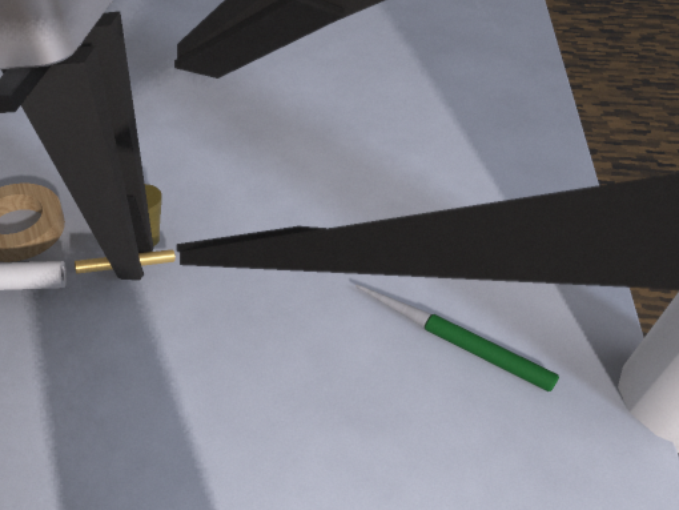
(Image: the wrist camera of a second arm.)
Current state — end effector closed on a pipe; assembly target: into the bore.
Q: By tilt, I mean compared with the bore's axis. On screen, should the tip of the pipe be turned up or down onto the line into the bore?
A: up
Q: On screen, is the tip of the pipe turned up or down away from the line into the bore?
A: down
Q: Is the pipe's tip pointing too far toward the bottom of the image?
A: Yes
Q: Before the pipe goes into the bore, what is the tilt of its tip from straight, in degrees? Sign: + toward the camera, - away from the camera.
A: +17.8°
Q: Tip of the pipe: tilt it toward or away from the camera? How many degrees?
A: Away, 17.8°
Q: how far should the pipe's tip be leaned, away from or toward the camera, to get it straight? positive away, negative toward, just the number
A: +17.8°
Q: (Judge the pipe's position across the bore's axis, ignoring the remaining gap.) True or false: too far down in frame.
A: False
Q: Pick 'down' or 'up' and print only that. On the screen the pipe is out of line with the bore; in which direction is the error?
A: up
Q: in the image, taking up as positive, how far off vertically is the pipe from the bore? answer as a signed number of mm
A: +3.2 mm
